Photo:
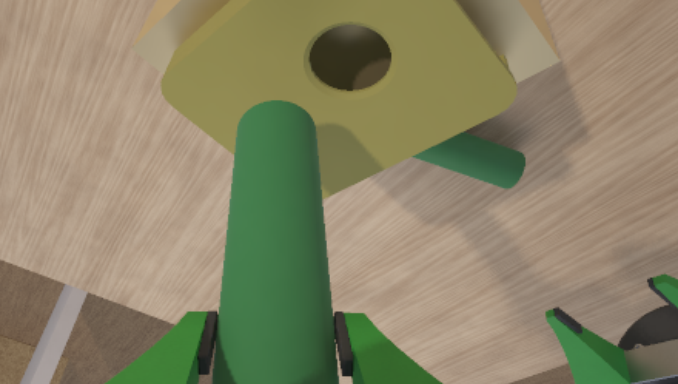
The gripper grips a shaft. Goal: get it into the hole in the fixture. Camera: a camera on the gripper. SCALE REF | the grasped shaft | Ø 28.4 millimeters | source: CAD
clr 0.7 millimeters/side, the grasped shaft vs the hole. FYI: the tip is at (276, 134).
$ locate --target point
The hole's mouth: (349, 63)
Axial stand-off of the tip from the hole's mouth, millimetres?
25 mm
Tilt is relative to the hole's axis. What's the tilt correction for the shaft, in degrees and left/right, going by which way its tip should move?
7° right
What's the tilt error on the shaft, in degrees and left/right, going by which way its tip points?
7° left
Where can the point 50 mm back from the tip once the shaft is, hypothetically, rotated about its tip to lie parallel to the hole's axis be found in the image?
(253, 249)
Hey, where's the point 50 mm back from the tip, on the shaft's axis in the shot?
(276, 236)
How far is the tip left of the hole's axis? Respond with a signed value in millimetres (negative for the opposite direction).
22
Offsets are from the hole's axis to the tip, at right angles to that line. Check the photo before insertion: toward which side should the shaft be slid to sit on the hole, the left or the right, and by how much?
The right, 22 mm
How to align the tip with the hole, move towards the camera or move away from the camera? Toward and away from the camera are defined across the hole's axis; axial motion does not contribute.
Towards
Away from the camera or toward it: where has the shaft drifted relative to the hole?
Away from it
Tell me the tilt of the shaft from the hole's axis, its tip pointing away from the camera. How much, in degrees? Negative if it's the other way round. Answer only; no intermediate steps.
8
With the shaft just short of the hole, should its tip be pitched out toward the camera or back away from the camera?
Out toward the camera
